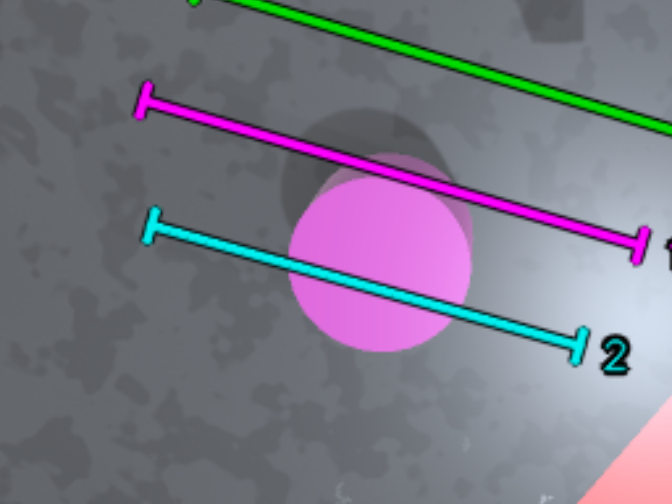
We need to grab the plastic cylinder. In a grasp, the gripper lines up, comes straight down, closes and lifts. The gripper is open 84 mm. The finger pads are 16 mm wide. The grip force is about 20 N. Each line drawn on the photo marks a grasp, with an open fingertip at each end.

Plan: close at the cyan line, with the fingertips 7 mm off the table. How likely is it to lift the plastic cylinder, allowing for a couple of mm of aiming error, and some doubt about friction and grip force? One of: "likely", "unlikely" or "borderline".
likely
